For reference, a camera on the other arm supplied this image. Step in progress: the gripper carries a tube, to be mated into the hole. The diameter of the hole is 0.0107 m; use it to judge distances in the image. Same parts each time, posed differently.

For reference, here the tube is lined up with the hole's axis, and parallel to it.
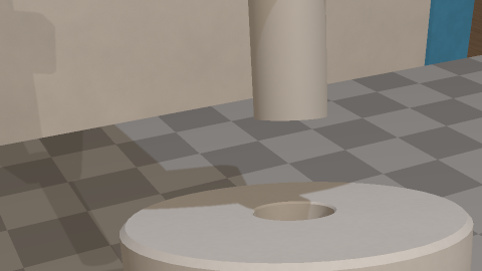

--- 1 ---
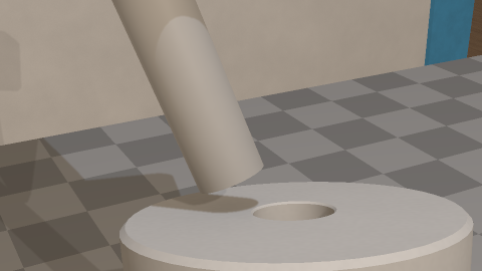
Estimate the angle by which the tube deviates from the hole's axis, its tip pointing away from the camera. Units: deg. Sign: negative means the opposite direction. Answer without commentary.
3
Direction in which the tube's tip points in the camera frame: [0.36, 0.85, 0.38]

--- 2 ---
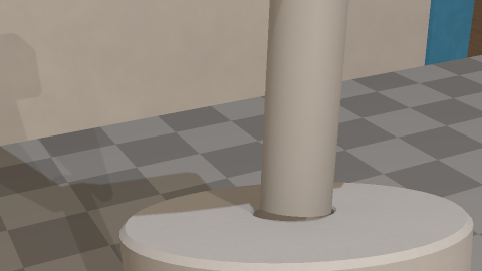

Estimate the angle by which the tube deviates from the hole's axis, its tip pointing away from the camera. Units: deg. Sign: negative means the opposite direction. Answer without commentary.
-1
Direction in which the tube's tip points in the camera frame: [-0.07, 0.95, 0.31]

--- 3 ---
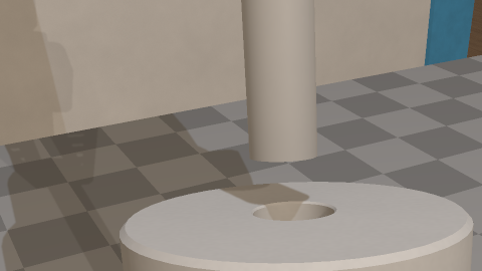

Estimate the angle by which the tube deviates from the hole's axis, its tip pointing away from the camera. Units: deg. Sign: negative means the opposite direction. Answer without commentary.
0
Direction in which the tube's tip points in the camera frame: [0.03, 0.94, 0.33]

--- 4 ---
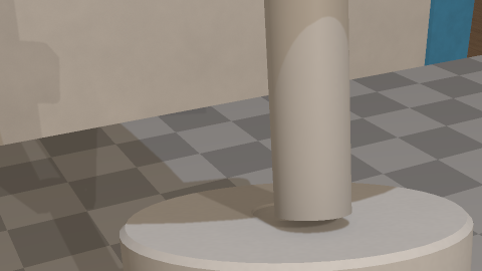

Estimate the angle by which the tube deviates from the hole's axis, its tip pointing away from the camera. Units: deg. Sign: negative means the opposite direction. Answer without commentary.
-3
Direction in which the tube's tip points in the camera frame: [0.04, 0.96, 0.29]

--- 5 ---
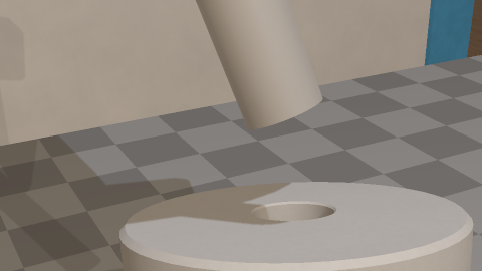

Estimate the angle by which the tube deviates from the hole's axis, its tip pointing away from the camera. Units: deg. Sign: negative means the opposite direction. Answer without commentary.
5
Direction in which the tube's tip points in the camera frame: [0.35, 0.85, 0.40]

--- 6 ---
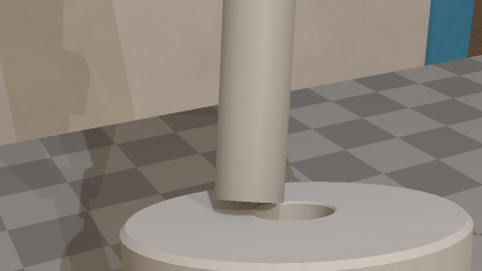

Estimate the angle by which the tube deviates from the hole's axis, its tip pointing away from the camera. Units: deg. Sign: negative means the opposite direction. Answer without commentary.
-10
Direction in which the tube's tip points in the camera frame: [-0.06, 0.99, 0.16]
